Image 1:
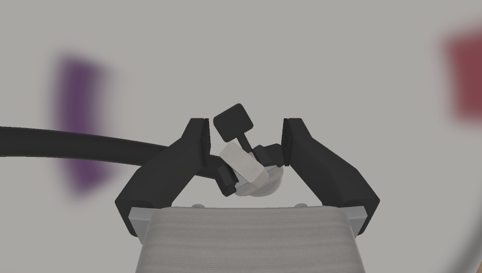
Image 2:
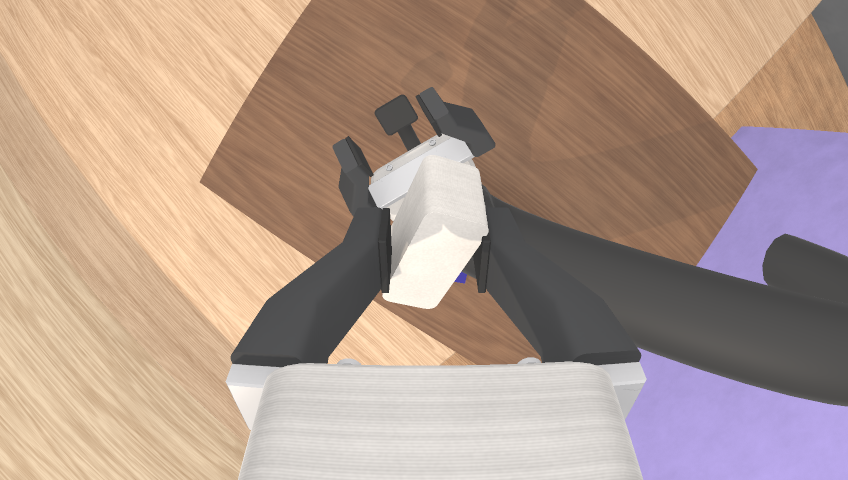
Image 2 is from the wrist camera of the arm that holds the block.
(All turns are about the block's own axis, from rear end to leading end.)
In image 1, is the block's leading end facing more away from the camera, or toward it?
Toward

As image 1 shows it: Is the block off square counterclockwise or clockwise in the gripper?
Counterclockwise

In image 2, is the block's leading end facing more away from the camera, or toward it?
Away

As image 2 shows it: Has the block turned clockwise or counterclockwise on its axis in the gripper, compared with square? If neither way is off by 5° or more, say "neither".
Clockwise

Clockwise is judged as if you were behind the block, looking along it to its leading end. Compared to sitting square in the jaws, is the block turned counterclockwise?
No
